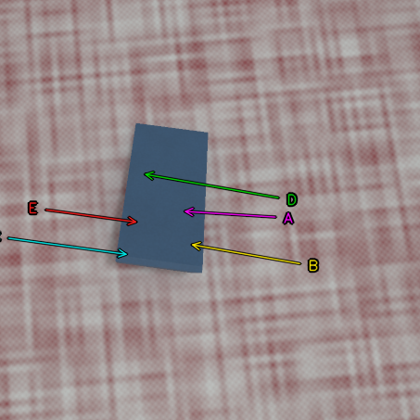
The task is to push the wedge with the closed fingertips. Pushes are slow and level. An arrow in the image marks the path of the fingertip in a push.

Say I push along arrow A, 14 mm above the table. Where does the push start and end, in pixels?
From (275, 217) to (185, 211)

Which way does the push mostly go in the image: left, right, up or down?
left

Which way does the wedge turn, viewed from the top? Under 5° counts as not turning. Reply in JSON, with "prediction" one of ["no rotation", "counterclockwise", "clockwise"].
{"prediction": "no rotation"}
